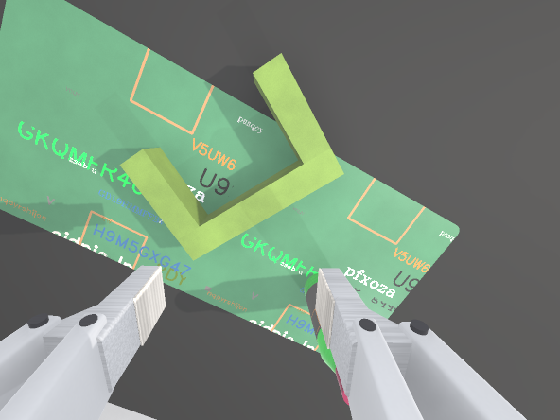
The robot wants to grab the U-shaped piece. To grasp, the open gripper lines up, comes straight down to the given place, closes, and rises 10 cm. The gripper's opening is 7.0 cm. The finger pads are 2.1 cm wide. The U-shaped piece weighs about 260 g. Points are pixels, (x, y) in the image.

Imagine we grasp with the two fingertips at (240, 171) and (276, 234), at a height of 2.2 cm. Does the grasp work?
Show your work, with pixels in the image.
Way in: clear.
The fingers overlap it by 1.3 cm from their tips.
Width at the pads: 2.5 cm
Once gripped, the pads press on it head-on.
Weight: about 260 g
Center of mass: (242, 179), 2.7 cm horizontally from the middle of where it's gripped
The pads can hold that.
Answer: Yes
